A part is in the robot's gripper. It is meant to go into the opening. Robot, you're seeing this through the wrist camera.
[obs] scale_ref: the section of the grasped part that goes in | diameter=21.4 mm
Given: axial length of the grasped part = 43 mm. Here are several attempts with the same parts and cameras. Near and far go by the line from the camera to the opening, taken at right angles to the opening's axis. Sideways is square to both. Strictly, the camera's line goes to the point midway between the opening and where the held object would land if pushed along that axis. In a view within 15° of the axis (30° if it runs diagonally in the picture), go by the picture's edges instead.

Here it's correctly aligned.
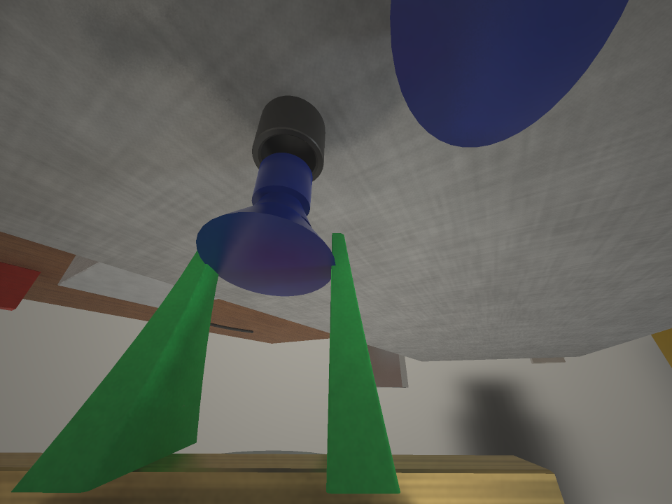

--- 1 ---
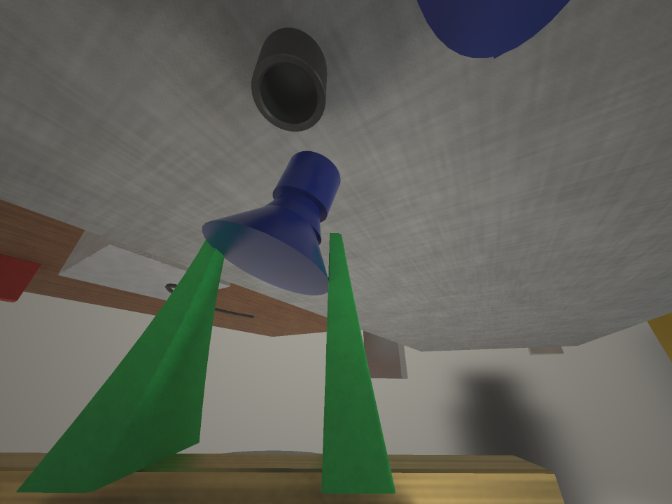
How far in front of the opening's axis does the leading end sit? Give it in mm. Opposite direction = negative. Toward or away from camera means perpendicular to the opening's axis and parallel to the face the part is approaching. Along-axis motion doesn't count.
-9.0
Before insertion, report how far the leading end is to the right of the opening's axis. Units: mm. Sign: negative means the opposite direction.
14.0
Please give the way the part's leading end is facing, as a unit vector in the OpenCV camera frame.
[0.31, -0.87, 0.39]

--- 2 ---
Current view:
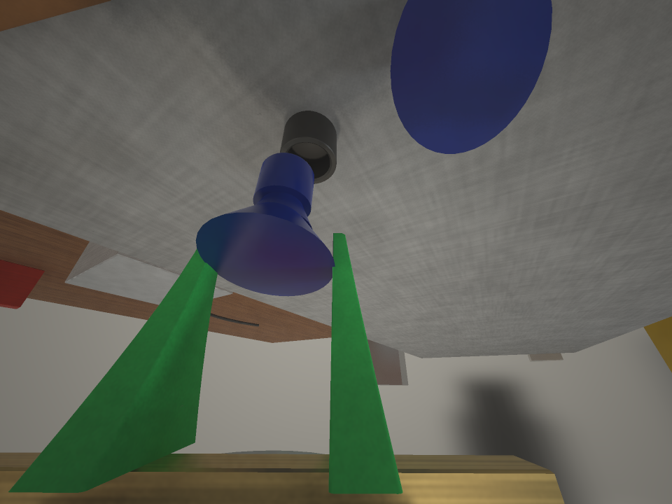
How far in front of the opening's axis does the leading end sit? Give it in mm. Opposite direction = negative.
15.1
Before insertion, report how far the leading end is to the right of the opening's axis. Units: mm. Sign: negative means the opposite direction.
-8.2
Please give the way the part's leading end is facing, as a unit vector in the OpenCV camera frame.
[0.03, -0.87, 0.49]

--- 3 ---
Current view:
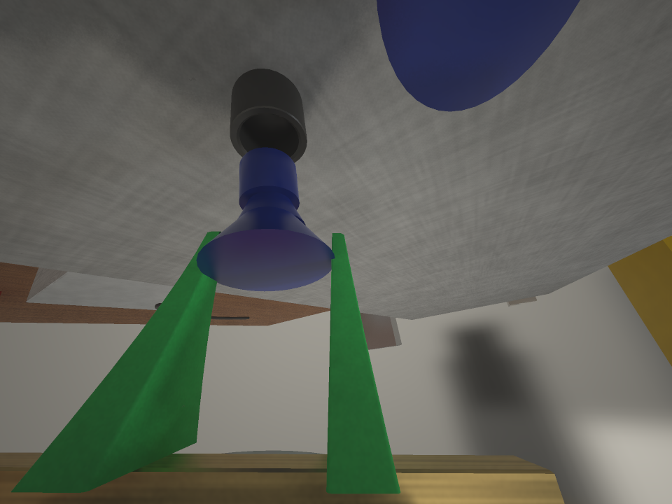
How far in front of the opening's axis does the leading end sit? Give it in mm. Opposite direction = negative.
-2.2
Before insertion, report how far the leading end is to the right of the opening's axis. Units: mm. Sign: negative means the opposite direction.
-1.1
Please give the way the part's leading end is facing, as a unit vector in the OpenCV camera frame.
[-0.14, -0.92, 0.37]

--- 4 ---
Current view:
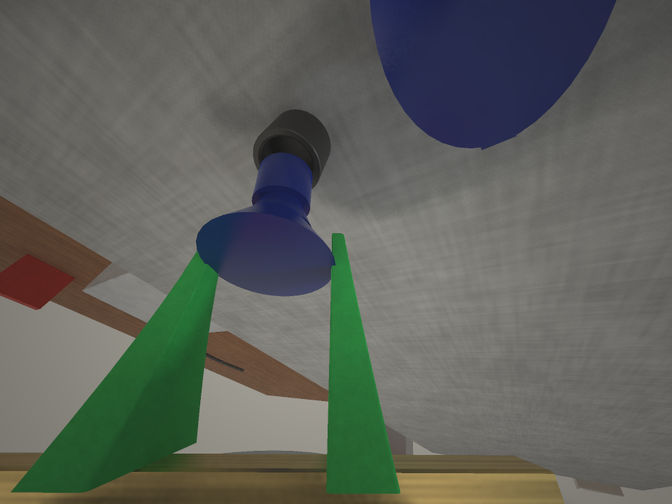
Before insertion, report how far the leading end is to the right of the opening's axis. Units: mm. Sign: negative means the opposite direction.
1.8
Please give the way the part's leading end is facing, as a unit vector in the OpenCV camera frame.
[0.01, -0.87, 0.49]

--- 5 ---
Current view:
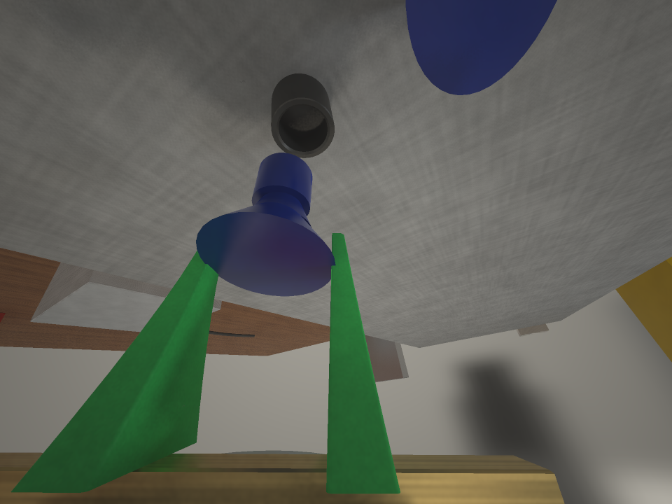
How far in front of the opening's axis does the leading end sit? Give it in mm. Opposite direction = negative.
0.1
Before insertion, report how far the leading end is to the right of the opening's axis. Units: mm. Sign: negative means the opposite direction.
-8.6
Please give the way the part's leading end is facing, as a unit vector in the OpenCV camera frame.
[0.01, -0.87, 0.49]

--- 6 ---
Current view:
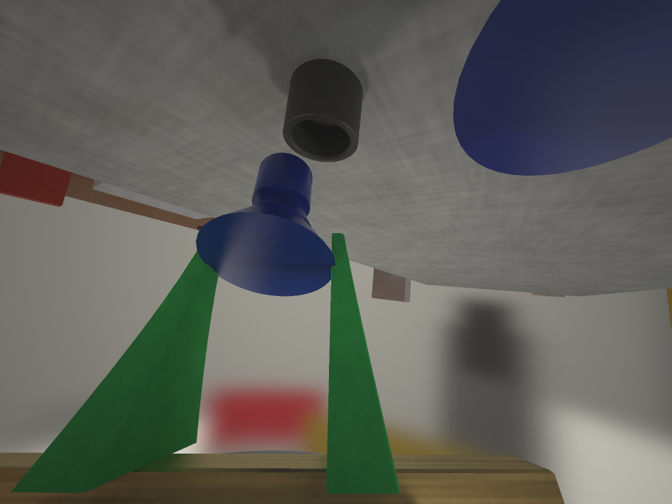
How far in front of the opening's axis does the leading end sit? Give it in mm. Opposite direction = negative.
-6.9
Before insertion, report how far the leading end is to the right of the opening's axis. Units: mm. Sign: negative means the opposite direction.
-11.8
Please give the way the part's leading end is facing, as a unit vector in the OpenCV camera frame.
[0.01, -0.87, 0.49]

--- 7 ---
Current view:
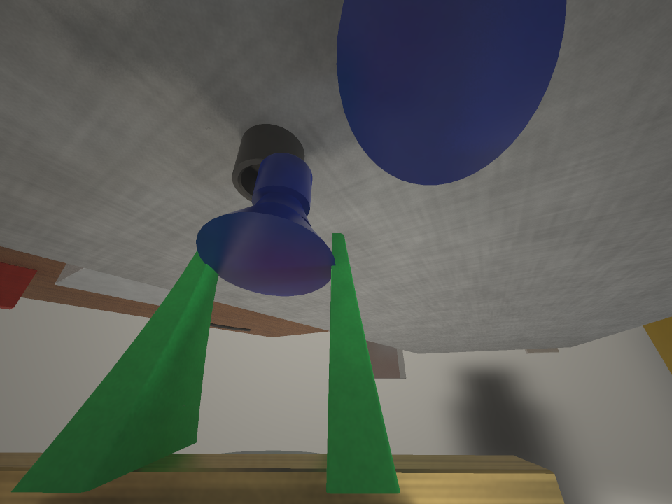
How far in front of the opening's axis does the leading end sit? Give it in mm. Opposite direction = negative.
11.3
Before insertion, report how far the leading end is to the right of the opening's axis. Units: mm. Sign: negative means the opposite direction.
6.8
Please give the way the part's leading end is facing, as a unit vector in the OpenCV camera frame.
[0.01, -0.87, 0.49]
